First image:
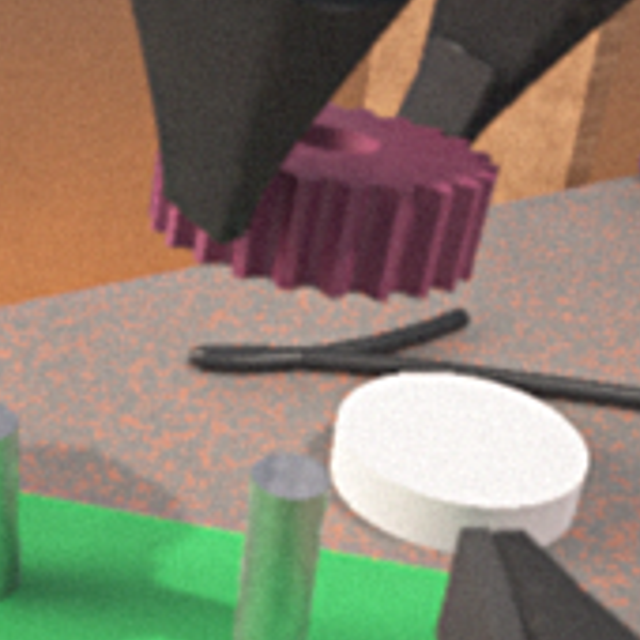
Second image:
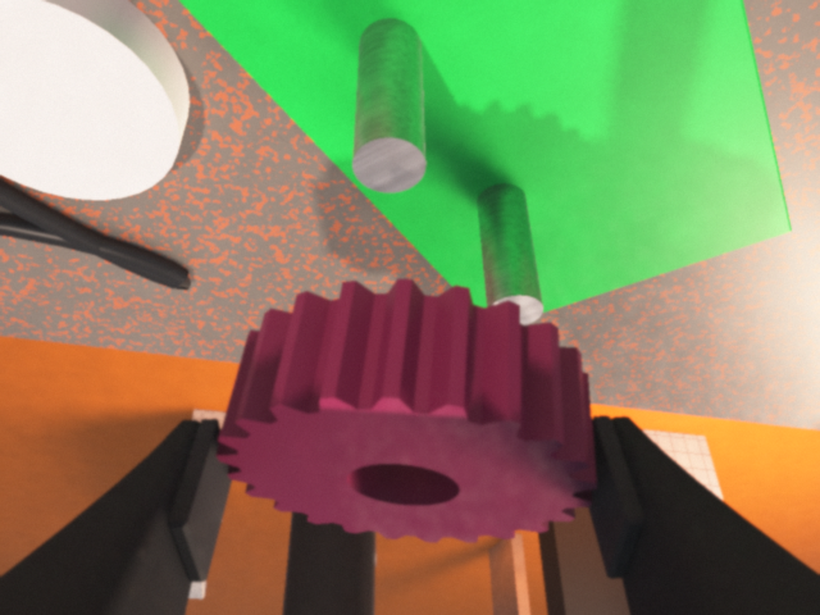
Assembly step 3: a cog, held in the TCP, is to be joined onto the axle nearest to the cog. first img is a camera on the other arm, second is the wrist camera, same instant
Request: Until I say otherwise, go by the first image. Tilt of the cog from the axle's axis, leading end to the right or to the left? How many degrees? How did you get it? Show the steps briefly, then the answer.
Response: Leading end at (309, 236)
10 mm back along its center line: (321, 172)
If it were straight, that would be at (316, 173)
The difference has a component of 4.8 px to the right
At about 6.96 px/mm, that's 4.8 / 6.96 = 0.7 mm
Its back end leans asin(0.7 / 10) = 4° that way, so its leading end points to the left
Final answer: 4° left
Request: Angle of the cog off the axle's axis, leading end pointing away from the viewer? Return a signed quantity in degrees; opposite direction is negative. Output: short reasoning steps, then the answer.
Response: Leading end at (309, 236)
10 mm back along its center line: (321, 172)
If it were straight, that would be at (316, 173)
The difference has a component of 1.8 px away from the viewer
At about 2.34 px/mm, that's 1.8 / 2.34 = 0.8 mm
Its back end leans asin(0.8 / 10) = 5° that way, so its leading end points toward the viewer
Final answer: -5
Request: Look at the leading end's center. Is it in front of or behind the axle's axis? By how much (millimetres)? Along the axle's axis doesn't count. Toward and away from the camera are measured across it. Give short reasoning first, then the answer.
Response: The first image: leading end at (309, 236), axle at (290, 475)
The second image: leading end at (413, 383), axle at (389, 166)
Let g be the gap along the axis, d the offset away from the first image's camera, and s the offset to the right in the first image
s ≈ -1.8 mm
In the first image it looks 35.6 mm out along the axis: 0.83 g + 0.56 d = 35.6
In the second image it looks 3.8 mm across the axis (right is positive): -0.8 d - 0.61 s = 3.8
Solving: g = 45.2 mm, d = -3.4 mm
Final answer: 3.4 mm in front
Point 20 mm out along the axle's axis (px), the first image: (303, 373)
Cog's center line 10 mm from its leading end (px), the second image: (406, 448)
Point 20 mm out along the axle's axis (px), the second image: (388, 250)
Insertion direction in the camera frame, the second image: [-0.01, -0.82, 0.57]
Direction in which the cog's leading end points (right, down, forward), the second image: [0.10, -0.81, 0.58]
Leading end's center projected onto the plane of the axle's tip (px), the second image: (409, 164)
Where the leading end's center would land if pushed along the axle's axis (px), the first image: (278, 485)
